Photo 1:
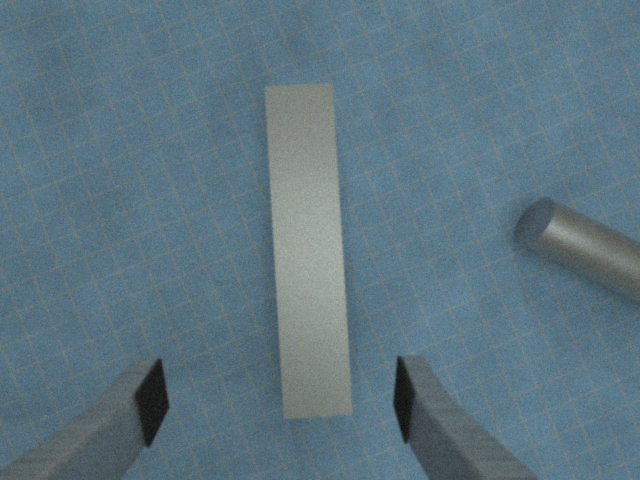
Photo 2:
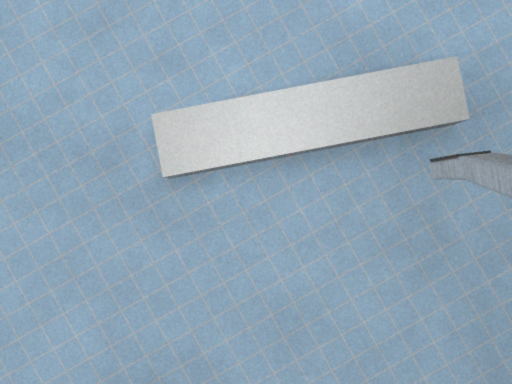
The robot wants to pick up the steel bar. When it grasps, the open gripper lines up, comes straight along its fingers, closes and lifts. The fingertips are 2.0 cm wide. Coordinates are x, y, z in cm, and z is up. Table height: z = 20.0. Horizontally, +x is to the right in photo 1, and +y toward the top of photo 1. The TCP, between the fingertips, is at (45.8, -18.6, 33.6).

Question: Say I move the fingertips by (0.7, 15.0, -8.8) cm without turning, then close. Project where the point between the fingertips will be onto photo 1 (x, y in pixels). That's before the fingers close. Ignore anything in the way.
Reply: (307, 65)

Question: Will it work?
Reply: No

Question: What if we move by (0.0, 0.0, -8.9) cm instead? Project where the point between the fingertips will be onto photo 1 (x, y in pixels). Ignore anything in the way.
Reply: (294, 322)

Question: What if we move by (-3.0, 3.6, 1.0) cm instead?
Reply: (176, 273)

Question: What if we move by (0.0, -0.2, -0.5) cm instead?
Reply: (282, 383)

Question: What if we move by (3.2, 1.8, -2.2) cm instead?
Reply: (367, 312)

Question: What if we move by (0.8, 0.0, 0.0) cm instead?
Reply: (305, 381)

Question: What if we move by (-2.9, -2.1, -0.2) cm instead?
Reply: (194, 445)

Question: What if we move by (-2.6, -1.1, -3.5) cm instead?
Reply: (227, 375)
